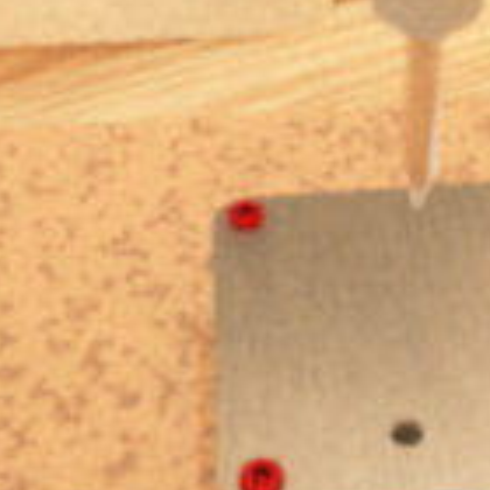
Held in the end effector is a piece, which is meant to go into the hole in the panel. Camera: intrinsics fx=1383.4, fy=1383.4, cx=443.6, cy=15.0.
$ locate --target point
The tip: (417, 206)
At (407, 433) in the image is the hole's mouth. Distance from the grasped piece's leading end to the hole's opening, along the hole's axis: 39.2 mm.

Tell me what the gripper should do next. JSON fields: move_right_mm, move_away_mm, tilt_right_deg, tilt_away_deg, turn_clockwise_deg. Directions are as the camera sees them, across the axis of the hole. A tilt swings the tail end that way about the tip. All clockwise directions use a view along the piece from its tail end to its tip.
{"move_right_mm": 0.0, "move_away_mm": 0.0, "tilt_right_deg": 0, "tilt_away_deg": 0, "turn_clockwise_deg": 0}
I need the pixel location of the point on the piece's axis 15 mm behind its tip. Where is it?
(422, 103)
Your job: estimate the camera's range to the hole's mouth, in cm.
19.3 cm
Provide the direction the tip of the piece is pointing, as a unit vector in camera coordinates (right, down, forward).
[-0.04, 0.85, 0.53]
